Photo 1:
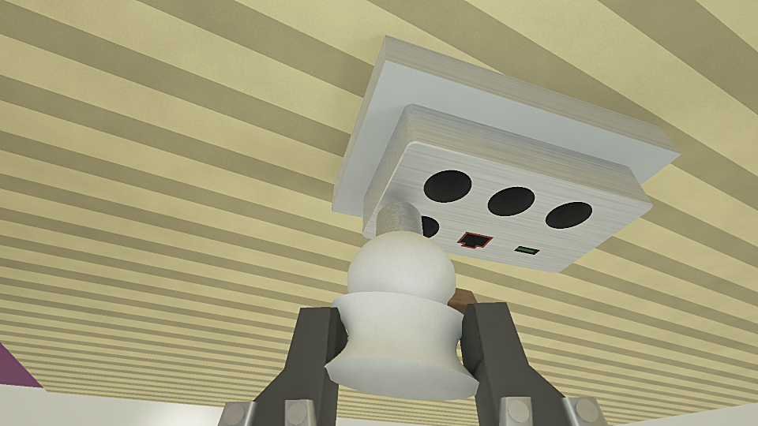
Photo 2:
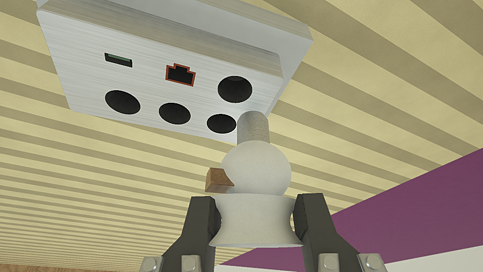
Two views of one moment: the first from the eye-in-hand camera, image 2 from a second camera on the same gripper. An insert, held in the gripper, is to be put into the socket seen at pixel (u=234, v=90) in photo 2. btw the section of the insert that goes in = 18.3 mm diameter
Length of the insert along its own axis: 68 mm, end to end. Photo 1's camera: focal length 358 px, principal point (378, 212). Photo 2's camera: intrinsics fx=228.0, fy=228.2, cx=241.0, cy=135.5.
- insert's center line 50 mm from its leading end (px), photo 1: (402, 323)
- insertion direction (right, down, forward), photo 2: [0.00, -0.78, 0.63]
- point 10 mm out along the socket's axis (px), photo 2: (234, 102)
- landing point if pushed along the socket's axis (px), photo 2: (252, 112)
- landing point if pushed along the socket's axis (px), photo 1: (398, 205)

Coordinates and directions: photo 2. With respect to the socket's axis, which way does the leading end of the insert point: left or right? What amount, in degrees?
left, 1 degree

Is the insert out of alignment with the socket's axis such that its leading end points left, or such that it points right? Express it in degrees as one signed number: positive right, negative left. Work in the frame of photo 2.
-1
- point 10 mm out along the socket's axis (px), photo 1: (420, 246)
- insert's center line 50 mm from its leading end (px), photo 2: (256, 204)
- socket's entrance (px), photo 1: (418, 228)
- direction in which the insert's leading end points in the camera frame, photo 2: [-0.01, -0.87, 0.49]
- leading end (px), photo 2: (252, 118)

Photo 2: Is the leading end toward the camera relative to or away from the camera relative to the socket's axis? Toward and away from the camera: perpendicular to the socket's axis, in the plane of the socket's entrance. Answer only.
away

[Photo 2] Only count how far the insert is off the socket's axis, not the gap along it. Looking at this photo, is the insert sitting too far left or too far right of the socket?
It's sitting too far right.

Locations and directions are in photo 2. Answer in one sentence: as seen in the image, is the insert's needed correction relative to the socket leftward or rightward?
Its needed correction is leftward.
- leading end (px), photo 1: (398, 214)

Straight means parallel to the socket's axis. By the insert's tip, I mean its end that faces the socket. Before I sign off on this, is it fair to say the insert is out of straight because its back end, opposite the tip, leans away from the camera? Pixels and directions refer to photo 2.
Yes

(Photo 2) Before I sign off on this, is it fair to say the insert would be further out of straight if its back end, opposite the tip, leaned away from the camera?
Yes

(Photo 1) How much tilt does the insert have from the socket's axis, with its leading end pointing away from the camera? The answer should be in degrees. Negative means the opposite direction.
9

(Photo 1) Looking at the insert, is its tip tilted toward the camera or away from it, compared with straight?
away
